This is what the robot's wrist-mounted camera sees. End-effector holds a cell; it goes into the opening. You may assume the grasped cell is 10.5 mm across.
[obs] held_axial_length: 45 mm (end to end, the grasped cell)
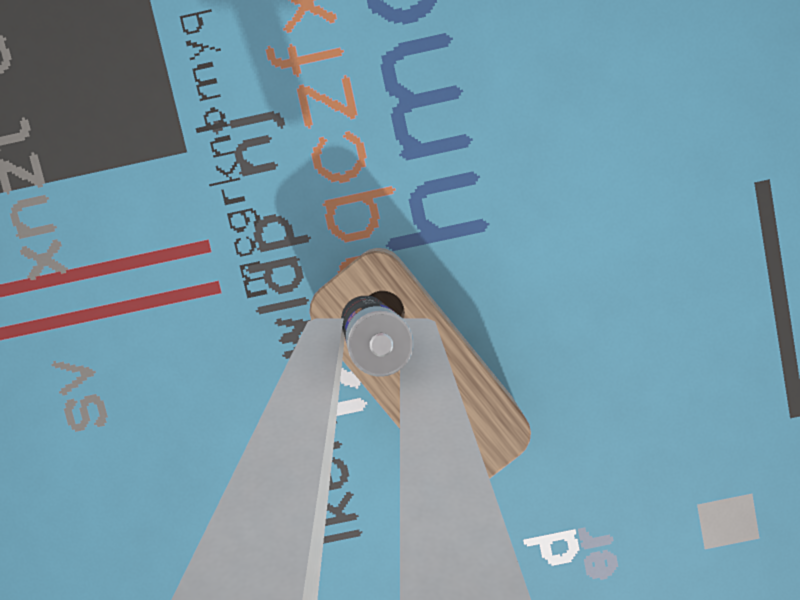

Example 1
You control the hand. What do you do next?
Tilt the cell's back end 6° to the left and 3° toward the bottom of the picture, pivoting on its tip. Move the cell 3.5 mm to the right and 0.9 mm toward the bottom of the picture. Then slide it straight in.
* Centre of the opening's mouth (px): (382,312)
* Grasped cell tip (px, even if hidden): (364,318)
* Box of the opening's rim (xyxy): [360, 290, 404, 334]
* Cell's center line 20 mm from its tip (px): (370,328)
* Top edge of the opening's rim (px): (382,290)
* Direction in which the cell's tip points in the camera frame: [-0.11, -0.06, 0.99]
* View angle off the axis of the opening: 8°
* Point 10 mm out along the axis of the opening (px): (381,318)
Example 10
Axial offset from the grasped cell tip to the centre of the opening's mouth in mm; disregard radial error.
Can't tell exactly from nearly end-on: roughly 11 to 29 mm. A look from the side would help.
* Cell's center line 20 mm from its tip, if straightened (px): (359,333)
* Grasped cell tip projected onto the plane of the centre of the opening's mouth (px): (368,309)
